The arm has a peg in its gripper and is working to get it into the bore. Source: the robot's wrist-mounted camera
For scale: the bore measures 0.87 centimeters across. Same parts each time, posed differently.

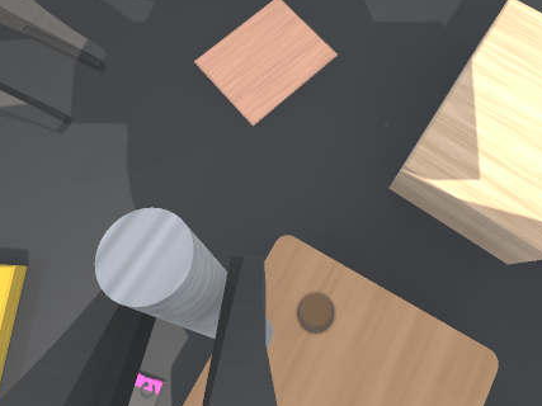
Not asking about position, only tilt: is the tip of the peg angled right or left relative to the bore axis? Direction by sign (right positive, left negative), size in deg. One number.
0
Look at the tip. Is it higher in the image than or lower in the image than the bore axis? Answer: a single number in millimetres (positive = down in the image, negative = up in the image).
4
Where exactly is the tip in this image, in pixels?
(255, 332)

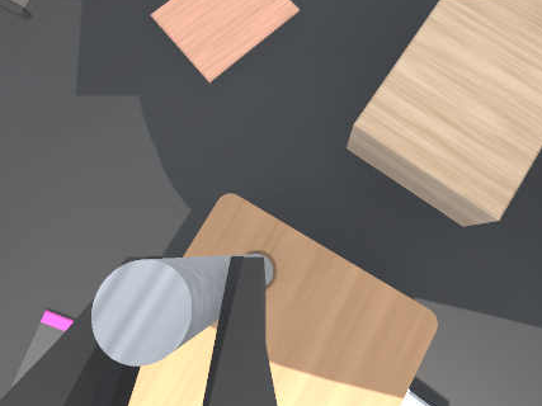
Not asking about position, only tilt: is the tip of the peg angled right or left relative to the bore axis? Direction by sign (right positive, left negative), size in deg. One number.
0
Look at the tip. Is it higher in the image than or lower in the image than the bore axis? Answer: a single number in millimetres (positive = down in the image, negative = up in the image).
0
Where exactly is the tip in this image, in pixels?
(256, 271)

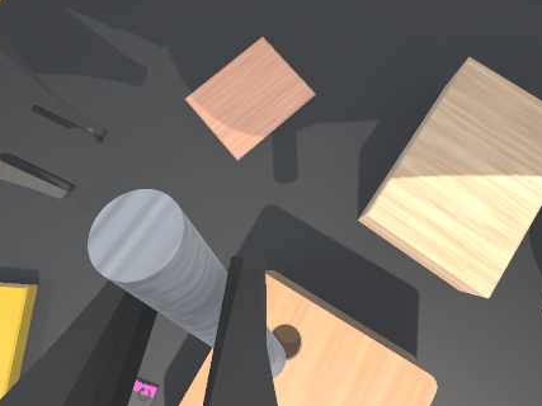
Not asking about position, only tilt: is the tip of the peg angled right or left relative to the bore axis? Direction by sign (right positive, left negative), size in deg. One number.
3
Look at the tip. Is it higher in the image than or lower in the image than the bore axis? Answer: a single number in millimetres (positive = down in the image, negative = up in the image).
-2
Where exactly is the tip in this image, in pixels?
(267, 359)

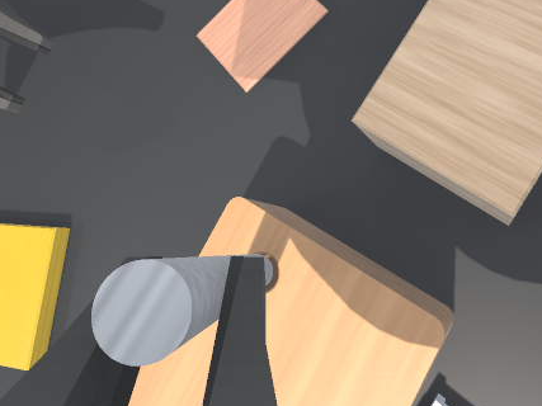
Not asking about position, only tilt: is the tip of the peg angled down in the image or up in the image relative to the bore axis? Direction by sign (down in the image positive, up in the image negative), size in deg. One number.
-2
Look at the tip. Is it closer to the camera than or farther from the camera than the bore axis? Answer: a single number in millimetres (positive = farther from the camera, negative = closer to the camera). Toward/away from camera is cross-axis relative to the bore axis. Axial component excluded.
0
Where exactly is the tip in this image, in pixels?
(256, 271)

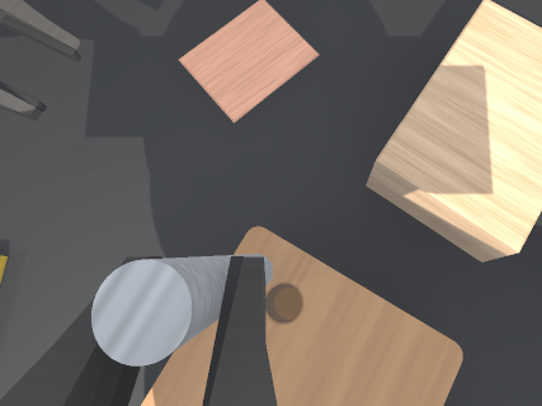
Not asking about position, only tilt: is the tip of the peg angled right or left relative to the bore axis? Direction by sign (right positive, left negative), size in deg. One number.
0
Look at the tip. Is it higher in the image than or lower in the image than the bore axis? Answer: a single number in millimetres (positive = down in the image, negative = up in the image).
-7
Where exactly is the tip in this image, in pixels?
(256, 271)

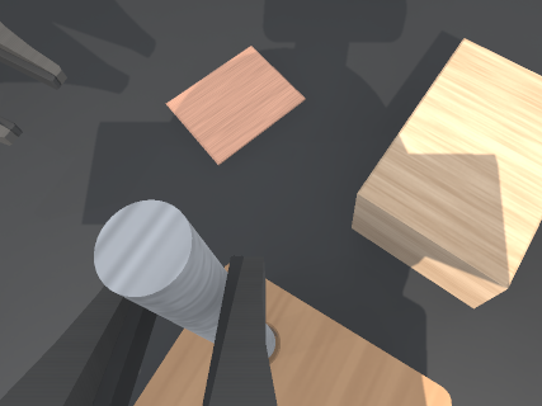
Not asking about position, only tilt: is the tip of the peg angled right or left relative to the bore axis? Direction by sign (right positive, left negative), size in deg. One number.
0
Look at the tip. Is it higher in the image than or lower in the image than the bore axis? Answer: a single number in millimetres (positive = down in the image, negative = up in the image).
0
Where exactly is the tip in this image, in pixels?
(257, 343)

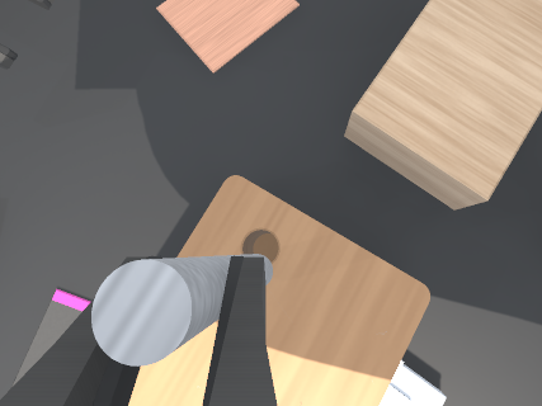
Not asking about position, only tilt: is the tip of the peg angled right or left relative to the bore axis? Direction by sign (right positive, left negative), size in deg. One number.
1
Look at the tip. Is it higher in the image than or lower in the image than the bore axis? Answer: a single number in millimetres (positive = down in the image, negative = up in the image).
5
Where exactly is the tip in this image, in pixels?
(256, 271)

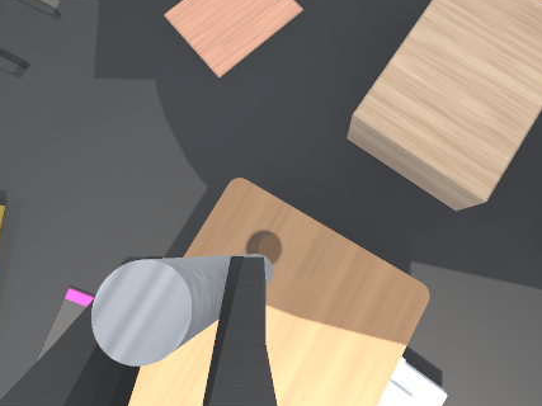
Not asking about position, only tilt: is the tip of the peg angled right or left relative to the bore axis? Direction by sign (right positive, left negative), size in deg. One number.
-1
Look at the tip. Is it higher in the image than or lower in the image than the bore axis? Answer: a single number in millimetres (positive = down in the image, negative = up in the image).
5
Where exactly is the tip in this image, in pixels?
(256, 271)
